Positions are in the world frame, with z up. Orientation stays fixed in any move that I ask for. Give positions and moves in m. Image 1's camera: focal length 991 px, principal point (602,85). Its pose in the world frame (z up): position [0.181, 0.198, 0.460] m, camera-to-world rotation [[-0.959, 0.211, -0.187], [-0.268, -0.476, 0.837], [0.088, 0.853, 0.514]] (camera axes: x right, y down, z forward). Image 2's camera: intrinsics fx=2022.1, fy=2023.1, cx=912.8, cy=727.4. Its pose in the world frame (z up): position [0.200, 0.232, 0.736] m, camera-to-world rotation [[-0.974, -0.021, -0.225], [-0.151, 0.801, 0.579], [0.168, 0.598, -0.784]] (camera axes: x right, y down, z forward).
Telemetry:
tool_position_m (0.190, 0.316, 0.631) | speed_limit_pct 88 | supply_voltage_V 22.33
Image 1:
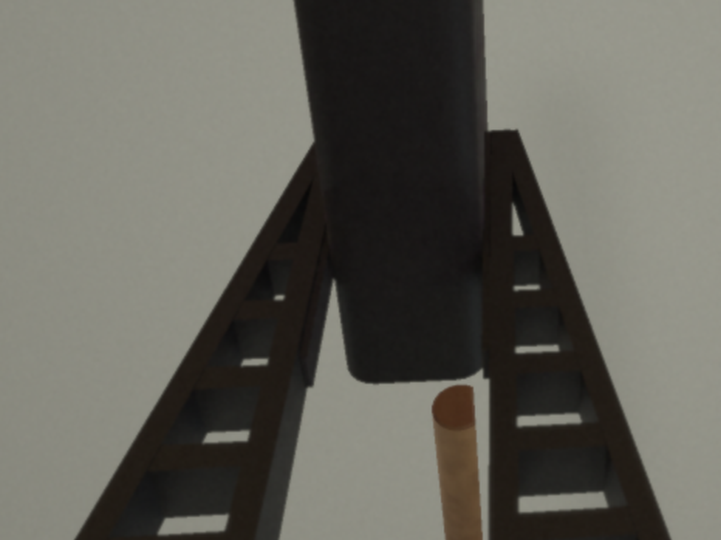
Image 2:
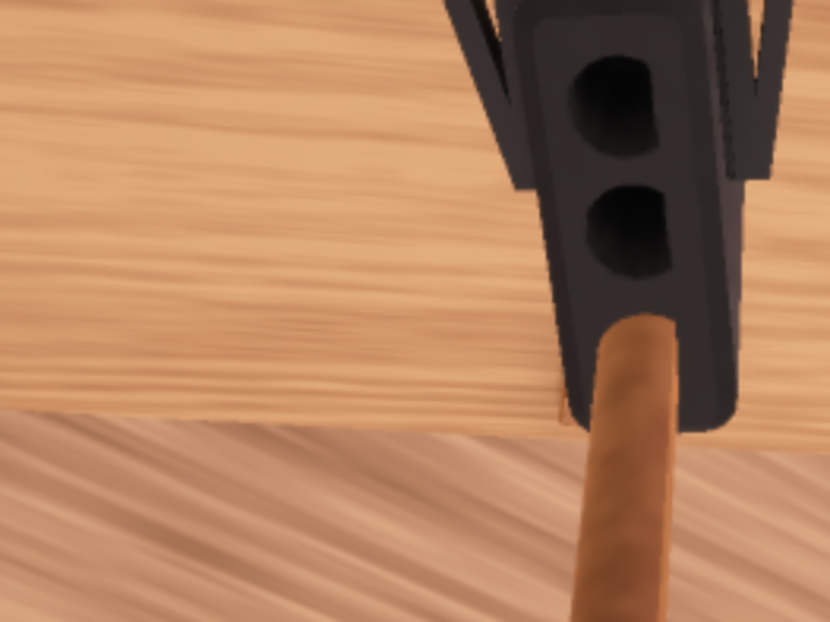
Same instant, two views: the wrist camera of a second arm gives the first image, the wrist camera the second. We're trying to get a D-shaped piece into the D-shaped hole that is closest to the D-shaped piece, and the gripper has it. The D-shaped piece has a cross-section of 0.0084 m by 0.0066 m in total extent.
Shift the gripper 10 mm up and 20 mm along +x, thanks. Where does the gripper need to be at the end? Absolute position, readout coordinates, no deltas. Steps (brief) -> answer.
Now at (0.190, 0.316, 0.631)
Move by (0.020, 0.000, 0.010)
x: 0.190 + 0.020 = 0.210
y: 0.316 + 0.000 = 0.316
z: 0.631 + 0.010 = 0.641
Answer: (0.210, 0.316, 0.641)
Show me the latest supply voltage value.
22.33 V
